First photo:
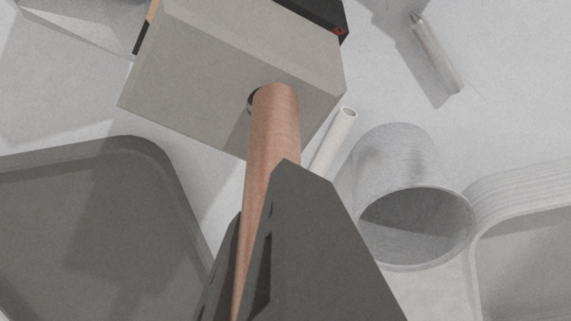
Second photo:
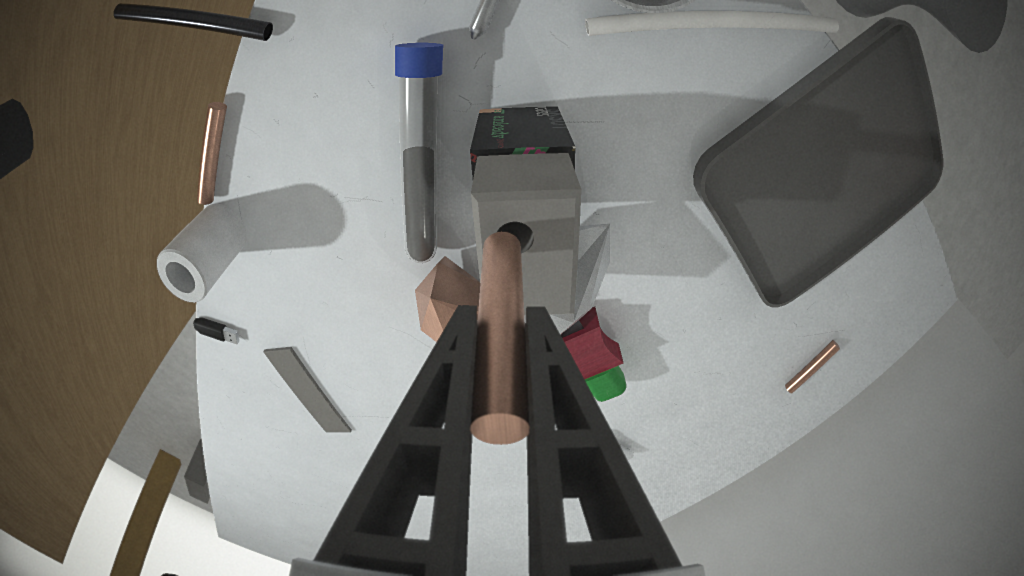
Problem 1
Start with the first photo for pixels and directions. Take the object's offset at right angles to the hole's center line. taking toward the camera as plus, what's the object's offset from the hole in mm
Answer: +3.6 mm
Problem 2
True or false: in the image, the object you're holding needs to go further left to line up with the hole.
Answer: True
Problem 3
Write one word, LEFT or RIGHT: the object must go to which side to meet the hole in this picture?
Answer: LEFT
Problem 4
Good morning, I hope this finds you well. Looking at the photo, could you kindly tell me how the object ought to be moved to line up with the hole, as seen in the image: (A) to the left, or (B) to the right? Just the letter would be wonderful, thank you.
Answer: A
